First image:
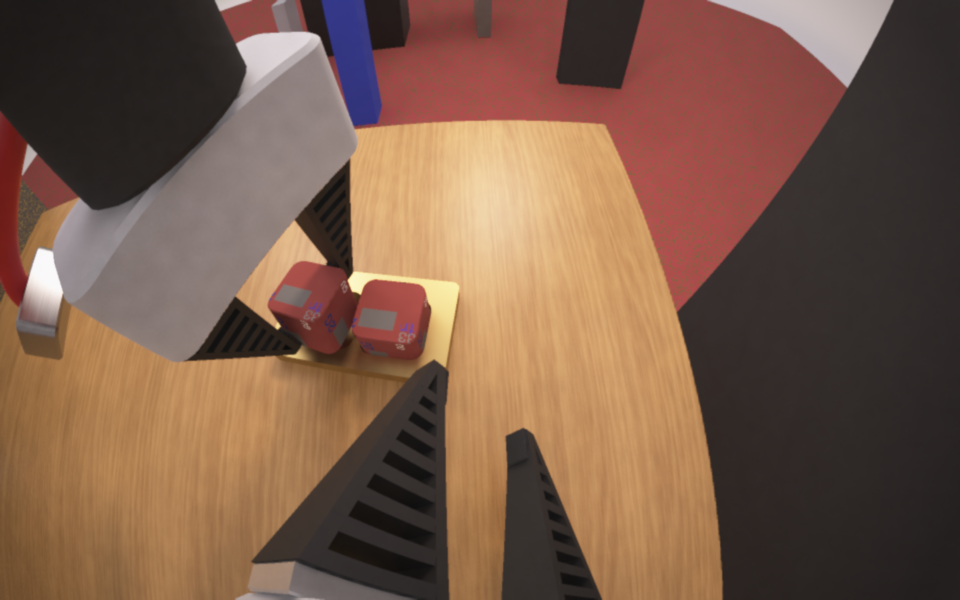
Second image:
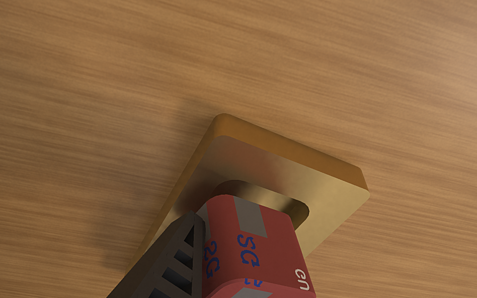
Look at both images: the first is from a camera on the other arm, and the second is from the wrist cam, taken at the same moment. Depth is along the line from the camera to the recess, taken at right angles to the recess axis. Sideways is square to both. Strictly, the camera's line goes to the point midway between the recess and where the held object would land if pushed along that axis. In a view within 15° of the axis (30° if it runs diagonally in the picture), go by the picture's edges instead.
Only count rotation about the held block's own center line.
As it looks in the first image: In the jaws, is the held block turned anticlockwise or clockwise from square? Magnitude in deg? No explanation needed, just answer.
15° anticlockwise
